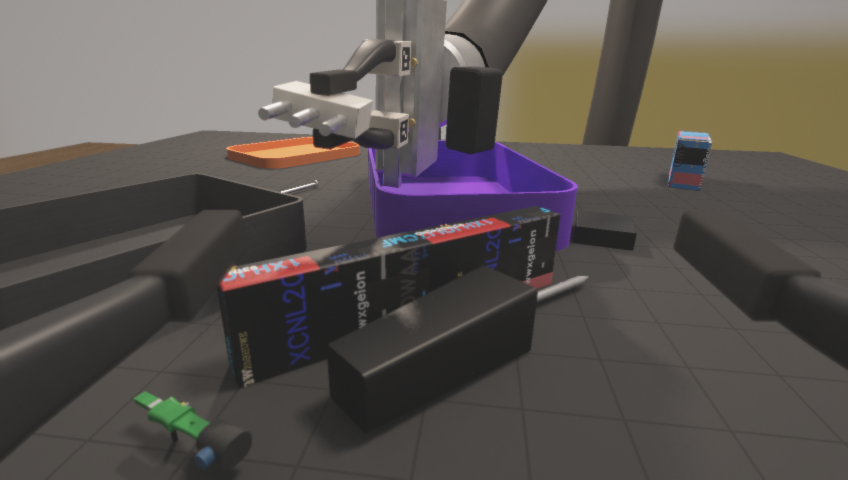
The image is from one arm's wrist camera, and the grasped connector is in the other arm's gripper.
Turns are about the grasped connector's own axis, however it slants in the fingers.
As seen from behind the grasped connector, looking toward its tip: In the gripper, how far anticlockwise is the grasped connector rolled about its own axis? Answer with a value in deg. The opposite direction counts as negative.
9.5
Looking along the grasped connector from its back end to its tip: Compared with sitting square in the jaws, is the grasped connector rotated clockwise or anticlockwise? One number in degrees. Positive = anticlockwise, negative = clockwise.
9.5
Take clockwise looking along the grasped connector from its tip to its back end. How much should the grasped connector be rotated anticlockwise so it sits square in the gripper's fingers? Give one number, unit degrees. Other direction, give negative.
9.5
